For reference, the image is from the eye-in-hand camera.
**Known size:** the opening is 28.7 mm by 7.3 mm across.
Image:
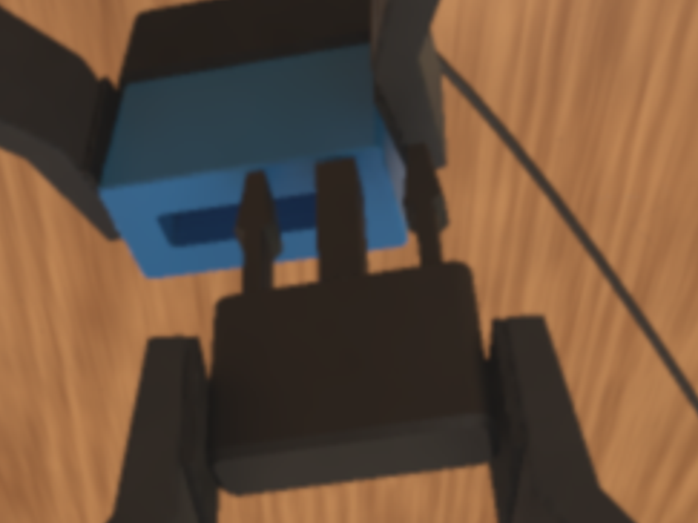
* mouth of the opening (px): (254, 219)
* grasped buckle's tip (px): (339, 175)
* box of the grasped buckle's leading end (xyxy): [244, 141, 433, 206]
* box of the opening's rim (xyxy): [154, 188, 355, 248]
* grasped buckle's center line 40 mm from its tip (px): (350, 414)
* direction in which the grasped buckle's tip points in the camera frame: [-0.02, -0.73, 0.68]
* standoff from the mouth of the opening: 1.0 mm
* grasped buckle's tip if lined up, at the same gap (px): (254, 224)
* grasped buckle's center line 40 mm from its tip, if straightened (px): (326, 418)
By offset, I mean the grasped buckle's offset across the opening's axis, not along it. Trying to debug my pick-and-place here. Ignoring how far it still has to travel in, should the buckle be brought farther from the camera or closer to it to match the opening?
Farther
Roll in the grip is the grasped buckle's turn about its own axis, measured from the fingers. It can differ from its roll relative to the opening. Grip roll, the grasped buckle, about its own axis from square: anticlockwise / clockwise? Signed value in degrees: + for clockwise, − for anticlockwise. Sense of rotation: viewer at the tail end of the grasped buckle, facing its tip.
-8.7
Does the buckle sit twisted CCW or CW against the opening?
It sits twisted 2.1° CW.
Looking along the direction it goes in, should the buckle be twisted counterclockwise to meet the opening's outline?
Yes.
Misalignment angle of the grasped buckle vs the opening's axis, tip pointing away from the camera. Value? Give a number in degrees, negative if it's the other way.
1.5
